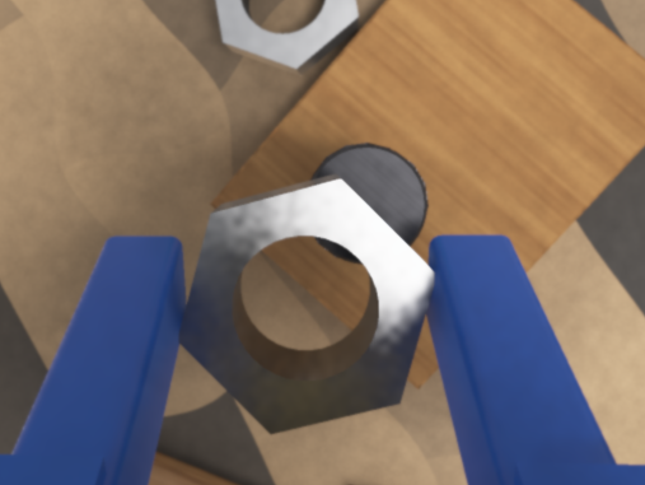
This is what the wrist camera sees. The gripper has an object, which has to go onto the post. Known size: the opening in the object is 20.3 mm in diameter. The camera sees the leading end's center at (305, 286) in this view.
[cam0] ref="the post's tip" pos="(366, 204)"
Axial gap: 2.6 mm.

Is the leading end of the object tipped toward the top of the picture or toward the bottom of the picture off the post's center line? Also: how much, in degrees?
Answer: Up, 2 degrees
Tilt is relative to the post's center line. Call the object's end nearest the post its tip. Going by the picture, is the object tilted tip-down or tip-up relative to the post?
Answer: tip-up
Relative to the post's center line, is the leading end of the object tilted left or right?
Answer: Left
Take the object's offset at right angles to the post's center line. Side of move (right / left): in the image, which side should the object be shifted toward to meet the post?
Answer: Right
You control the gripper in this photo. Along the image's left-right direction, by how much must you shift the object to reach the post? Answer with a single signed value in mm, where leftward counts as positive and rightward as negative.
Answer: -10 mm
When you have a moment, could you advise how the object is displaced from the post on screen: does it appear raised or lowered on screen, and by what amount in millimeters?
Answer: Lowered, 13 mm
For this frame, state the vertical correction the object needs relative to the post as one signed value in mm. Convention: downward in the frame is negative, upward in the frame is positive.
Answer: +13 mm
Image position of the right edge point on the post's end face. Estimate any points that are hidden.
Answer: (424, 205)
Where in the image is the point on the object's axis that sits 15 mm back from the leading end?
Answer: (305, 305)
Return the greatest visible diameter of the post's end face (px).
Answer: 115 px
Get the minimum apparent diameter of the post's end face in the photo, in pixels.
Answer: 113 px
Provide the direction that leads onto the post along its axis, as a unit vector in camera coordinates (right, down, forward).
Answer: [0.14, -0.02, 0.99]
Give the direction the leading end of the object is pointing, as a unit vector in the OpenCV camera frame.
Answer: [0.08, -0.06, 1.00]
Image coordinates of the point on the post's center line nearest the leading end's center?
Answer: (366, 205)
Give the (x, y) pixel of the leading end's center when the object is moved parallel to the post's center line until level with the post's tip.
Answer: (305, 284)
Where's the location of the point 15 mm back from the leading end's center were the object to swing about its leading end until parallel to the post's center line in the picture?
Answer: (298, 301)
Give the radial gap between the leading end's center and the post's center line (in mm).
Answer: 16 mm
